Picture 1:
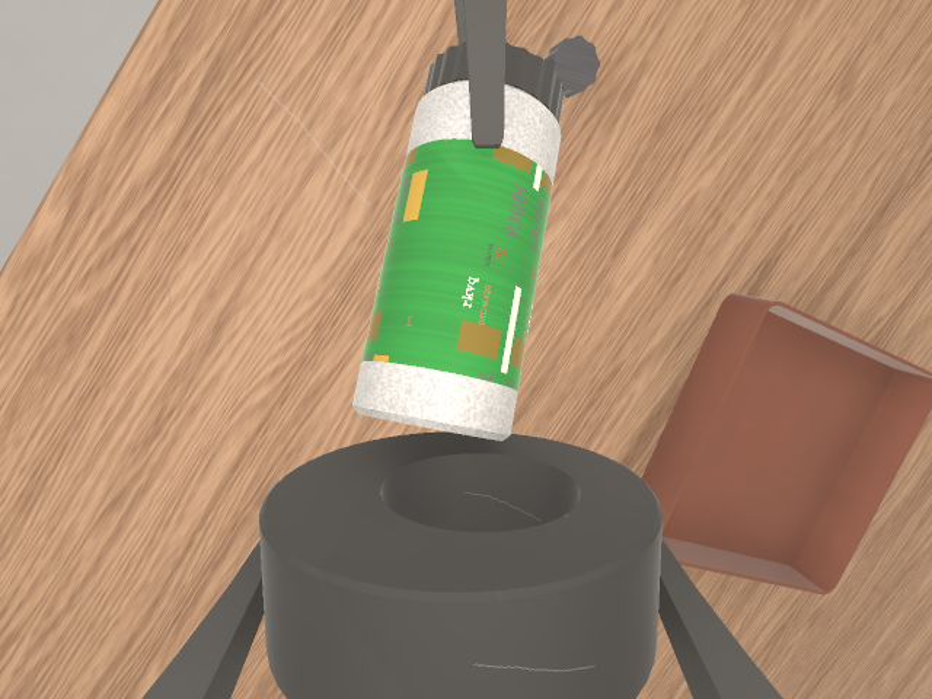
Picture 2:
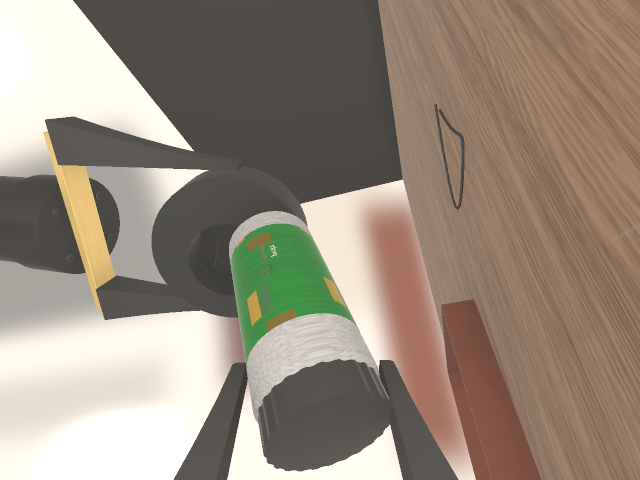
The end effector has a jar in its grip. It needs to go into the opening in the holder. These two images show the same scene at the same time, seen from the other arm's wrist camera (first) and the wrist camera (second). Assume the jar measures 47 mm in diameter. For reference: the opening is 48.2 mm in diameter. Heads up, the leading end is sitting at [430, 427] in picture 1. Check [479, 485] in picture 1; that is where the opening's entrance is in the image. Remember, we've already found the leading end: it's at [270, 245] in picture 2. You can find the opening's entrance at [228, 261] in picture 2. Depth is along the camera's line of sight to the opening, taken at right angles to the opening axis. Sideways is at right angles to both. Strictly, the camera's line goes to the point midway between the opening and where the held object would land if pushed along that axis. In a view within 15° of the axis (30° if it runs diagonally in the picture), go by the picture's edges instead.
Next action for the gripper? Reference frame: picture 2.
Swing the jar's rear end 18° left and 5° towards the camera, pivoting on its leading end. Move the jar 19.8 mm left and 22.6 mm away from the camera. Then guide it straight in.
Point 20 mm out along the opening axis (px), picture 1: [479, 405]
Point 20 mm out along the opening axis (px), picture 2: [221, 278]
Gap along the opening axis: 7.1 mm
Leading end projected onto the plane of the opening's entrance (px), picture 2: [271, 240]
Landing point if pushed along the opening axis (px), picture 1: [430, 450]
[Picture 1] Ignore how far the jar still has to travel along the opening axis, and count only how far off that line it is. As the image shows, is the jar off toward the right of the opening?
No
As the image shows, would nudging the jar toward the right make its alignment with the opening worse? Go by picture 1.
No
